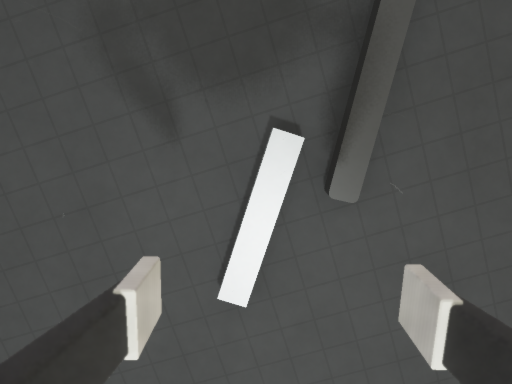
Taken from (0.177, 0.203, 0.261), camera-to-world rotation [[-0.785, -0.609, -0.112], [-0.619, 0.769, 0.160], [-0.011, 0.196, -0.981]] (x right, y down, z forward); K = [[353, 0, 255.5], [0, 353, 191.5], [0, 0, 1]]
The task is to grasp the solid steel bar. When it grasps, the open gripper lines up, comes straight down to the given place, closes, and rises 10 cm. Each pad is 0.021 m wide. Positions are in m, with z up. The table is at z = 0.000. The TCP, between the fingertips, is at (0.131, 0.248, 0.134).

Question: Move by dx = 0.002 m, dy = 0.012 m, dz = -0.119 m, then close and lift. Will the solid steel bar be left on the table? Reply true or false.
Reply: false

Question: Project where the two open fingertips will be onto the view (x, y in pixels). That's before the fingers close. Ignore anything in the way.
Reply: (194, 221) and (323, 225)

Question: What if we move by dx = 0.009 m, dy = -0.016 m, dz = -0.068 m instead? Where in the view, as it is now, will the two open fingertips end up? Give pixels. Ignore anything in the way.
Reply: (198, 201) and (362, 206)
